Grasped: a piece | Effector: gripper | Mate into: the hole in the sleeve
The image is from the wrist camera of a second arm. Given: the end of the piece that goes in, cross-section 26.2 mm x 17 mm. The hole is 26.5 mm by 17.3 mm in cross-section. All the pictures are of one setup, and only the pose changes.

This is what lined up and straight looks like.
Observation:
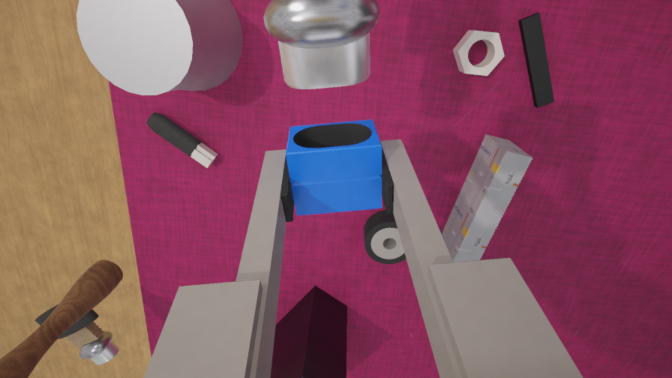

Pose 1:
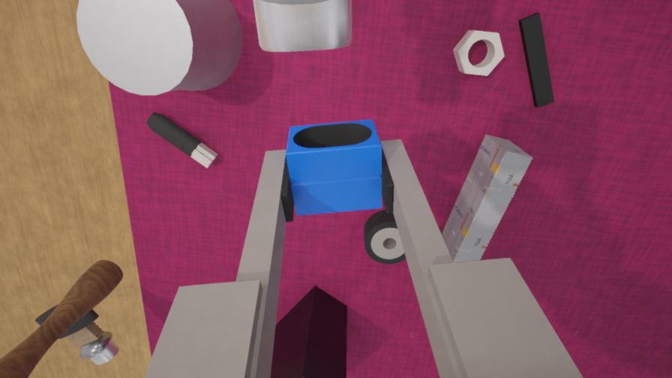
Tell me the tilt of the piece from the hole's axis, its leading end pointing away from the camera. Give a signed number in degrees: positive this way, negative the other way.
-4
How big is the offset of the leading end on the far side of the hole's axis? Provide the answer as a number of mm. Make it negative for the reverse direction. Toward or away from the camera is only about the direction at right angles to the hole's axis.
-2.0

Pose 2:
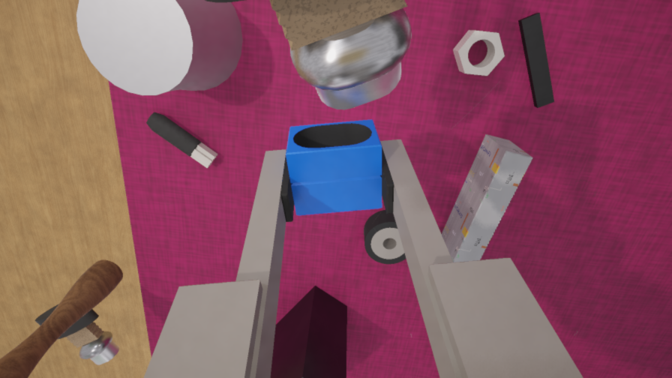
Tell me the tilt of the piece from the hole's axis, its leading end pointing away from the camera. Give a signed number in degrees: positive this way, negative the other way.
+34
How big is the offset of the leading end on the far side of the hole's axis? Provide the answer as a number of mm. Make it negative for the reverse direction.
+0.5

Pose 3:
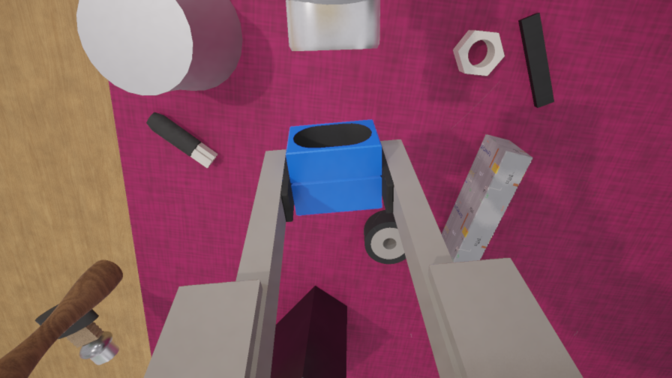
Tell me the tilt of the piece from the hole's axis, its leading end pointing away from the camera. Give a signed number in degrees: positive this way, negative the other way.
-12

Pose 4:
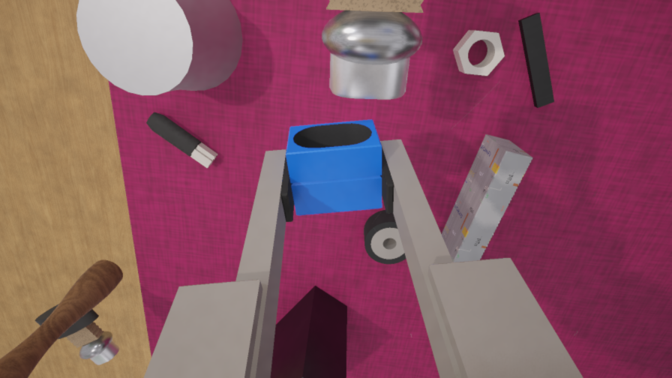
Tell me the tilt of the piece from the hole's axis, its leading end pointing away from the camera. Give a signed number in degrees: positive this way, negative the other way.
-4
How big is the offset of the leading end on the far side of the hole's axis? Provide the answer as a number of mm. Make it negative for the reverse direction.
+12.6

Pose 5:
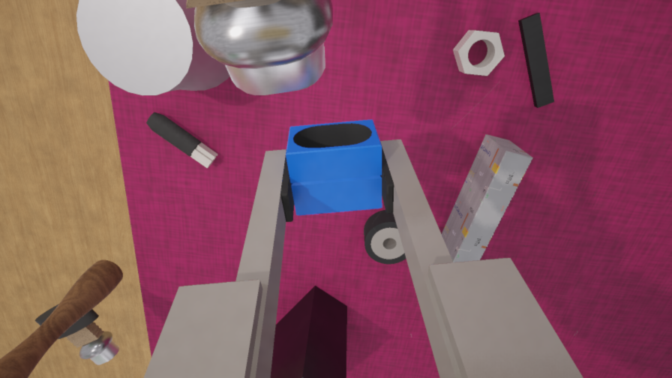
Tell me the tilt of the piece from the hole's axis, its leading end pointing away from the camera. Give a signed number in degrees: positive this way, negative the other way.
+32
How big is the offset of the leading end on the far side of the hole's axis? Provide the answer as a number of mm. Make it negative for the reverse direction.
-7.1

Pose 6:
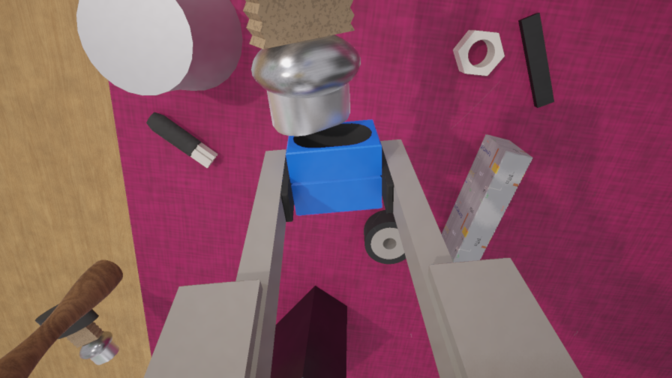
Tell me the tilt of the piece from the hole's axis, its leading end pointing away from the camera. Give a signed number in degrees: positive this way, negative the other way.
0
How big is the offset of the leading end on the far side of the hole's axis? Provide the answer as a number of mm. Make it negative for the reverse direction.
-0.5

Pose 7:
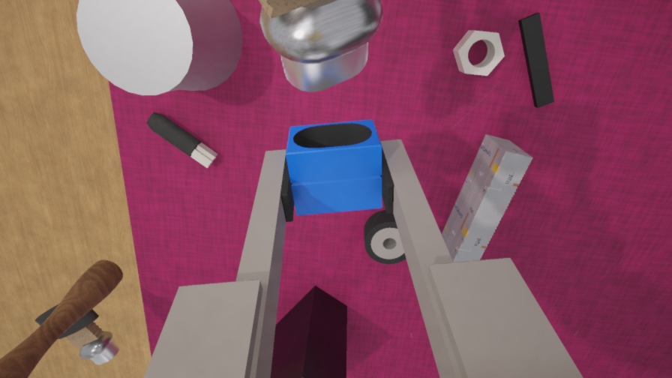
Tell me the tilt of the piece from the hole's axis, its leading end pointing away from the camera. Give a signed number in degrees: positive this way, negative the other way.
+29
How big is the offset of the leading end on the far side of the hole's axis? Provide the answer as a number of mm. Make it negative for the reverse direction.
+2.9
